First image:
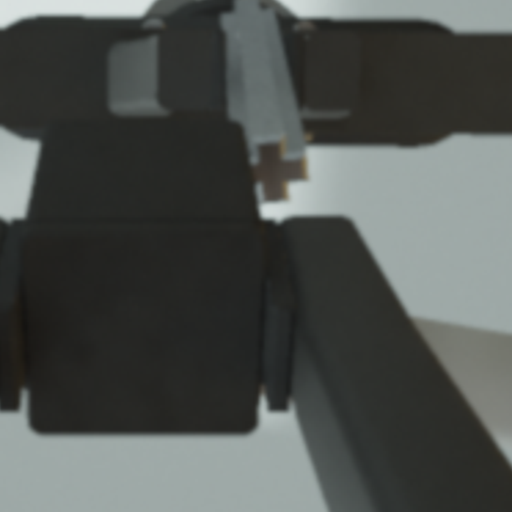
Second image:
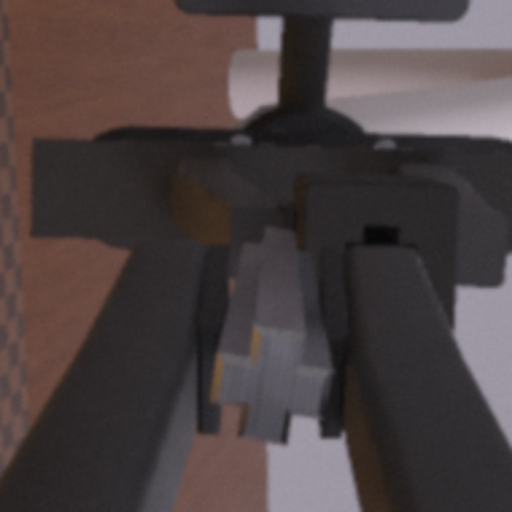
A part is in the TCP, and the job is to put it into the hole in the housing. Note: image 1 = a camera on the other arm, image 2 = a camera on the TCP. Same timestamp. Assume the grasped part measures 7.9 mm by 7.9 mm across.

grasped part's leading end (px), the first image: (271, 171)
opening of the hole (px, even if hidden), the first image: (143, 209)
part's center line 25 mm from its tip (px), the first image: (259, 95)
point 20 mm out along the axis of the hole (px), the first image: (143, 133)
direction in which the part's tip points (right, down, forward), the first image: [-0.04, 0.38, -0.92]
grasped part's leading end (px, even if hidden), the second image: (274, 261)
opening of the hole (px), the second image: (380, 261)
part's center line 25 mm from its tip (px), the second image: (273, 298)
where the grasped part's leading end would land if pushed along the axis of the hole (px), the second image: (272, 253)
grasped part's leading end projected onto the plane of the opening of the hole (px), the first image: (279, 204)
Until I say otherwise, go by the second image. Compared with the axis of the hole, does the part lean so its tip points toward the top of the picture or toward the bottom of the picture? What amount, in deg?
1.4 degrees up
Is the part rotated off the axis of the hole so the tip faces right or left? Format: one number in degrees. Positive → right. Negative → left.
2.4
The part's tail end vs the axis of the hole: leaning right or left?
left
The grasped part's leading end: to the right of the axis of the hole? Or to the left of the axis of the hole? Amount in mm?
13.6 mm left
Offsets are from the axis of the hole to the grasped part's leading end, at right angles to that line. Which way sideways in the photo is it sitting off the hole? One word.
left
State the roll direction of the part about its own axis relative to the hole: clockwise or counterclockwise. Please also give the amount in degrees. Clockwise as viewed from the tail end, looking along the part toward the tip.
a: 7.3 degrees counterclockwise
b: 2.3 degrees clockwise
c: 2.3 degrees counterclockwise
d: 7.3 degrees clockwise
d
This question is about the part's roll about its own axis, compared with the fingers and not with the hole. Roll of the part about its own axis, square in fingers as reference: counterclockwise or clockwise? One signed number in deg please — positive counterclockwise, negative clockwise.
-7.3
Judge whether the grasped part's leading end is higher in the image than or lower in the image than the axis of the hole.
higher
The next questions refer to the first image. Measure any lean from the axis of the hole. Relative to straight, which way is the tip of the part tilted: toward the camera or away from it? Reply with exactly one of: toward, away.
toward
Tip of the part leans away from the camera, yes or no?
No
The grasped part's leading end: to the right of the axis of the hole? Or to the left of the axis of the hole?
right
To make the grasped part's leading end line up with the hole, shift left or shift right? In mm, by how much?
13.5 mm left
